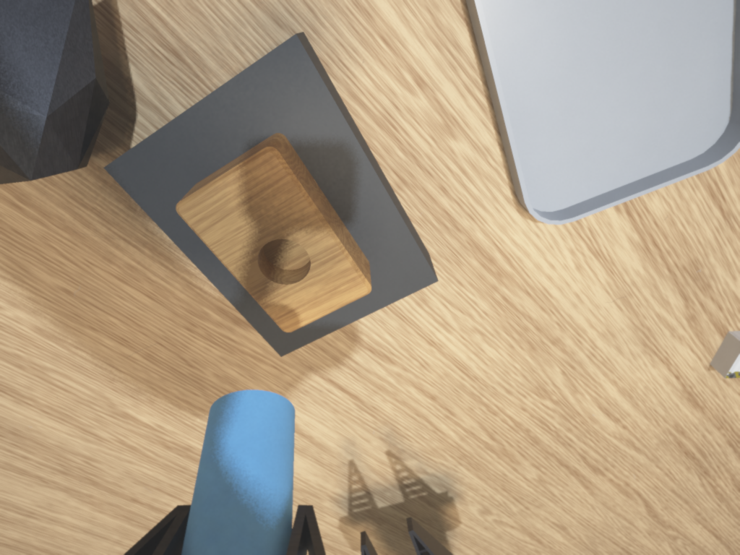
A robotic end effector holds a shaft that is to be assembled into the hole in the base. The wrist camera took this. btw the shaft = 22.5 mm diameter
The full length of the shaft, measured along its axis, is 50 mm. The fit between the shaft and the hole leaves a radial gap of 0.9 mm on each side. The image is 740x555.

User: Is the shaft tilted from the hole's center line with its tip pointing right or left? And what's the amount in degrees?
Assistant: left, 7°

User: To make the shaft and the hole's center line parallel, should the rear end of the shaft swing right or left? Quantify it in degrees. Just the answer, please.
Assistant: left, 7°

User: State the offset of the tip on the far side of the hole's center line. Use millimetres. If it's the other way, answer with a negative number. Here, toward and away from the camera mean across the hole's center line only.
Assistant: -5.4

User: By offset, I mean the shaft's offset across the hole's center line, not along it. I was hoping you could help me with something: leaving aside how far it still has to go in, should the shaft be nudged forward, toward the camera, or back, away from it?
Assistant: back

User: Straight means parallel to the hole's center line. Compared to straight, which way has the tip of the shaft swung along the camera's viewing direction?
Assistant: Toward the camera

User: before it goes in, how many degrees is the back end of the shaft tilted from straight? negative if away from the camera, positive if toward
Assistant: -8°

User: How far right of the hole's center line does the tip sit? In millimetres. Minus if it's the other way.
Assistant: 2.7

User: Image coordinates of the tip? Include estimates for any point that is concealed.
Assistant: [253, 413]

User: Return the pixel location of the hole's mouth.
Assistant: [284, 262]

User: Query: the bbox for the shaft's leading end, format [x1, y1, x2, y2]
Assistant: [209, 389, 295, 434]

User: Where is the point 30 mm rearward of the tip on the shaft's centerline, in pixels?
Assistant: [239, 537]

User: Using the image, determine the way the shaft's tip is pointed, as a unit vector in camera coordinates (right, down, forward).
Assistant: [-0.11, -0.66, 0.74]

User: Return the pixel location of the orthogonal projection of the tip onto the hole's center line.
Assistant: [240, 424]

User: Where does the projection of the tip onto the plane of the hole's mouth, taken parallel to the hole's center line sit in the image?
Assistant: [292, 254]
